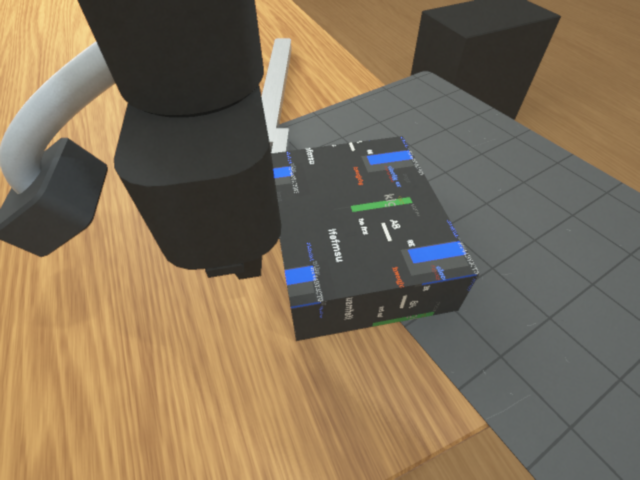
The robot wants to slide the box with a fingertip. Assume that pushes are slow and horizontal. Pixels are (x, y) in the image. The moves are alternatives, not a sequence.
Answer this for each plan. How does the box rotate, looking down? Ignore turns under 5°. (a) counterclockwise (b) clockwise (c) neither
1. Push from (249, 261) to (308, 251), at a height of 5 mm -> c
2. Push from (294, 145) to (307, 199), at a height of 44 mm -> a
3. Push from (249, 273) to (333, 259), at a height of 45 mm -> a
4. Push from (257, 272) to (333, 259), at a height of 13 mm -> a
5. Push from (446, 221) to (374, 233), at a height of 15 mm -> c
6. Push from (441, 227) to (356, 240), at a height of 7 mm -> c
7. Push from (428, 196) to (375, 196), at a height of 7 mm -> a
